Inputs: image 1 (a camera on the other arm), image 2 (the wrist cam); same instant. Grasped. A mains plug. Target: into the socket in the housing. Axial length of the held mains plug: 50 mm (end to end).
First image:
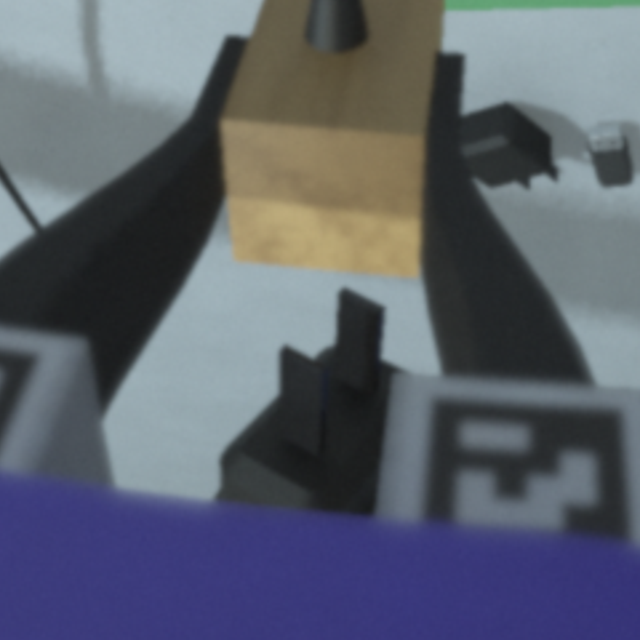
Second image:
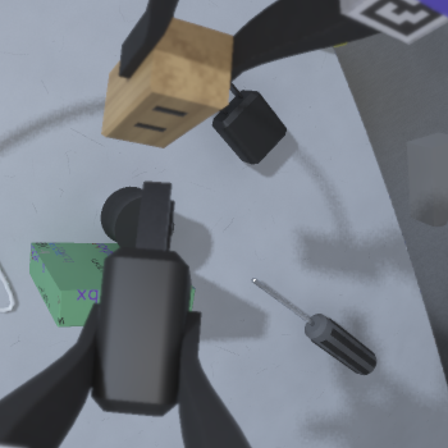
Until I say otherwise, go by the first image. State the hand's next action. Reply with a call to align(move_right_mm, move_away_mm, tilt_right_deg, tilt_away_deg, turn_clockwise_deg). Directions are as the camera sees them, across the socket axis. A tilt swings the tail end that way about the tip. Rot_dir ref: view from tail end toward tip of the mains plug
align(0.7, 4.8, 3, 2, 27)
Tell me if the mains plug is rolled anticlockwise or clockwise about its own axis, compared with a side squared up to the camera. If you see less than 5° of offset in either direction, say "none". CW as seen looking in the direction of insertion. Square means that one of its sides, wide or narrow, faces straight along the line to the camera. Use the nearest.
Anticlockwise
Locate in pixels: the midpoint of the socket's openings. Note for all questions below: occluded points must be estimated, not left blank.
(337, 178)
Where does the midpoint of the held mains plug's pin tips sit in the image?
(333, 326)
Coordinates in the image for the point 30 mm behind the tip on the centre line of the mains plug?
(326, 477)
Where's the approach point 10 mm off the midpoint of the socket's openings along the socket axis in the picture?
(337, 242)
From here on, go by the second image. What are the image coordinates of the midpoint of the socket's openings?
(159, 119)
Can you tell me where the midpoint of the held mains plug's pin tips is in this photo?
(160, 191)
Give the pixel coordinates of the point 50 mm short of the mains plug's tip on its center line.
(138, 411)
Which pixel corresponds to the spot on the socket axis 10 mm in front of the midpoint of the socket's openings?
(156, 157)
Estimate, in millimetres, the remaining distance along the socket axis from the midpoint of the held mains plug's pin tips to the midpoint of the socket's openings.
20 mm
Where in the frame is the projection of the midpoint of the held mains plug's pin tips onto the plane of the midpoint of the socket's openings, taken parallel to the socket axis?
(167, 113)
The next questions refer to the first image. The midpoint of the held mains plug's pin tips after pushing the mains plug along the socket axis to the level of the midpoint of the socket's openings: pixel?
(331, 207)
